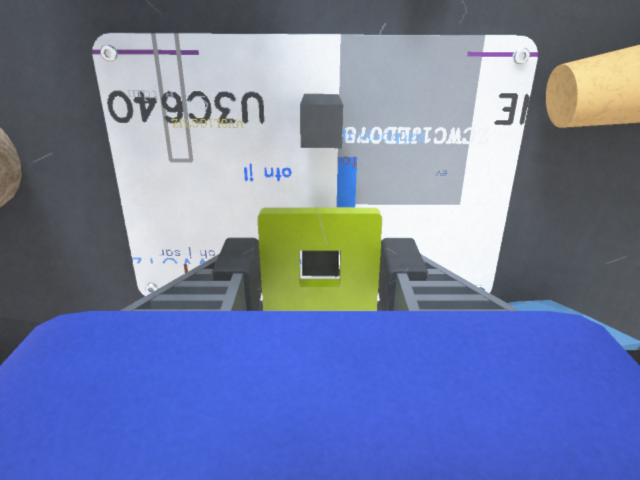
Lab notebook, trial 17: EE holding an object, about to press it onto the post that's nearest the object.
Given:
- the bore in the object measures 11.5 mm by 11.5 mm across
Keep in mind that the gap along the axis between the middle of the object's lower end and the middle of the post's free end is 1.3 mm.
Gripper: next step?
It's lined up and straight, so guide it straight on.
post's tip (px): (320, 259)
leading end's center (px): (319, 261)
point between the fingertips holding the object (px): (320, 265)
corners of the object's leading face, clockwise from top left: (259, 207), (380, 207), (374, 309), (265, 309)
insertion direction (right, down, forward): [0.00, -0.41, 0.91]
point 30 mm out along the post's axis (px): (320, 319)
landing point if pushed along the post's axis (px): (319, 259)
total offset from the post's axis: 0 mm
